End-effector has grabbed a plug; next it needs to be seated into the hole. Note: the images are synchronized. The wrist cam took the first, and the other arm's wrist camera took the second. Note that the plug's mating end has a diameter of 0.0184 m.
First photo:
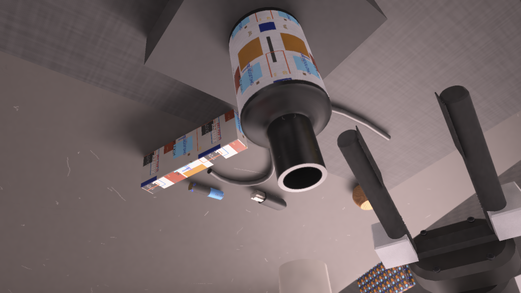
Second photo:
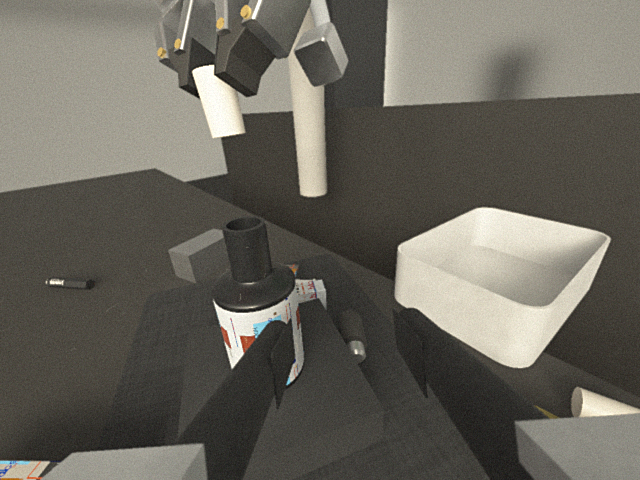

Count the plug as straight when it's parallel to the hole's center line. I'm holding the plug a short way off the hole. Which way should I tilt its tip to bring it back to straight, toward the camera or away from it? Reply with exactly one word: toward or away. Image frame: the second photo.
away

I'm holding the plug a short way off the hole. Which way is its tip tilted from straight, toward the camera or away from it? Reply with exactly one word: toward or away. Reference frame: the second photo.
toward

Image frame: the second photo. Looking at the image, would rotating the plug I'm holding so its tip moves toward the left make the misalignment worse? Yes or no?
No

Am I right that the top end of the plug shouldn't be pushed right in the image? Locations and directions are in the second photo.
No

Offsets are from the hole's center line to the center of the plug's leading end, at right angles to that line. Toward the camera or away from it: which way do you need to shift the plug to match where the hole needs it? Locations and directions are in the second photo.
Toward

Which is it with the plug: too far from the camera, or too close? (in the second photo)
Too far from the camera, 16 mm.

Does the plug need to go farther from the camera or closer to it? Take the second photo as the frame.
Closer to the camera, by 16 mm.
